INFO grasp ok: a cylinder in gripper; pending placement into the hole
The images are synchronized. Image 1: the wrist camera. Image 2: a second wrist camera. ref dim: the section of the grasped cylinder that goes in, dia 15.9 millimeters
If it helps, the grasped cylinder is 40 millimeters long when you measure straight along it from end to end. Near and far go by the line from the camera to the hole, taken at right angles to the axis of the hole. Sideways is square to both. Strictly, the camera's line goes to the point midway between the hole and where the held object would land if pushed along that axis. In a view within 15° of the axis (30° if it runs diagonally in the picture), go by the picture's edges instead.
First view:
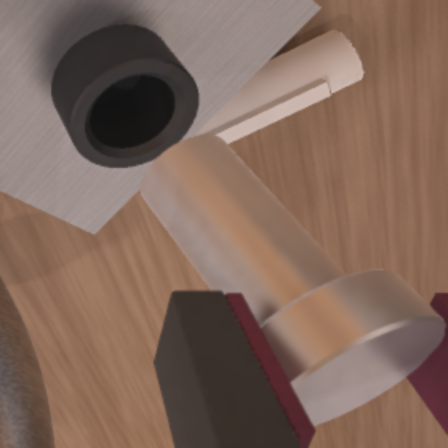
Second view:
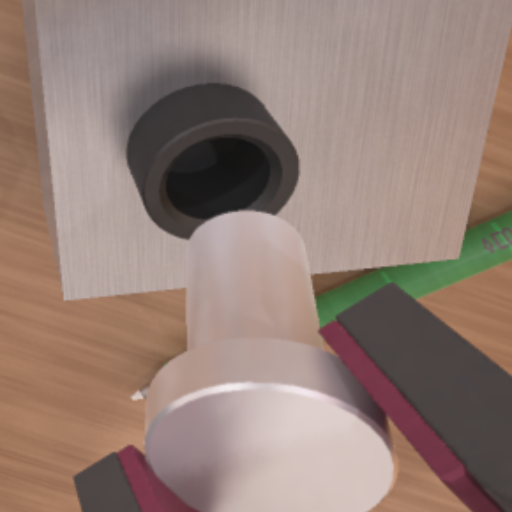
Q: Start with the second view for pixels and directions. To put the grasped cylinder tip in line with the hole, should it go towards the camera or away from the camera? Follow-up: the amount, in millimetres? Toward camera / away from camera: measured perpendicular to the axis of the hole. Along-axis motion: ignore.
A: 1.0 mm towards

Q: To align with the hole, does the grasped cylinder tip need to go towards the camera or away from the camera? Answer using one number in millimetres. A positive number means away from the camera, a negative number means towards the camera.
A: -1.0

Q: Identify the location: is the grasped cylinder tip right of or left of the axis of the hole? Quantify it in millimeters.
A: 1.7 mm left
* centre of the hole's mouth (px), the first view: (135, 117)
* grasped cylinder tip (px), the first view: (183, 170)
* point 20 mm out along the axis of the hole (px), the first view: (178, 185)
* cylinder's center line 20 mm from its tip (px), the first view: (259, 263)
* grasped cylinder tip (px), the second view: (244, 253)
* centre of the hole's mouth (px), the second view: (219, 184)
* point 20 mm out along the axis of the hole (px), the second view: (259, 255)
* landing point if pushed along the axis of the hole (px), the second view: (211, 193)
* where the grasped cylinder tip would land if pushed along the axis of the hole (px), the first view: (145, 113)
